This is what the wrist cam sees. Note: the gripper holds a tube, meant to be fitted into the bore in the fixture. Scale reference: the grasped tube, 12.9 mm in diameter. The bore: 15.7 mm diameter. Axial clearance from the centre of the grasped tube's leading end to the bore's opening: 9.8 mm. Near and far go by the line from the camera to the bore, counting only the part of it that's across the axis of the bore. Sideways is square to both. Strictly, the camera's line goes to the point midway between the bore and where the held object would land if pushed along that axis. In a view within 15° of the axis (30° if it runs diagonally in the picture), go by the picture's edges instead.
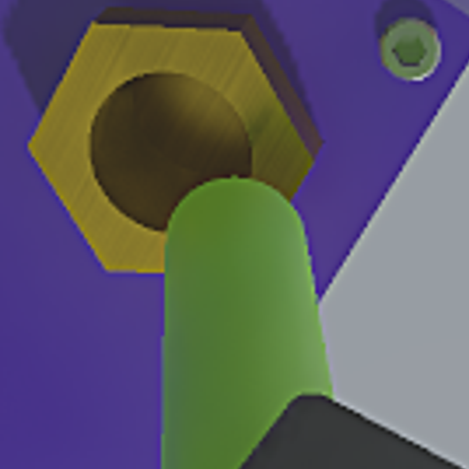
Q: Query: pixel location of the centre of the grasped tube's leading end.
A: (236, 245)
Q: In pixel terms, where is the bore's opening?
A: (170, 154)
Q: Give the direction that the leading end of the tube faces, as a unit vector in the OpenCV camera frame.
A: [-0.14, -0.50, 0.86]
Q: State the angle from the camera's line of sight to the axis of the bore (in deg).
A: 20
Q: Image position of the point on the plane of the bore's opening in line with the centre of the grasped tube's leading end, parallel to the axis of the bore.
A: (251, 213)
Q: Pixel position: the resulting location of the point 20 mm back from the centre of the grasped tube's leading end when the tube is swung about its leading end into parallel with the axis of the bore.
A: (198, 323)
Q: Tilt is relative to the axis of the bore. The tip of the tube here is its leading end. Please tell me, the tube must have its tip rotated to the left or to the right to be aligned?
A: To the right.
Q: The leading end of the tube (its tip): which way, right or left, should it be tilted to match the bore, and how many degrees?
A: Right, 9°
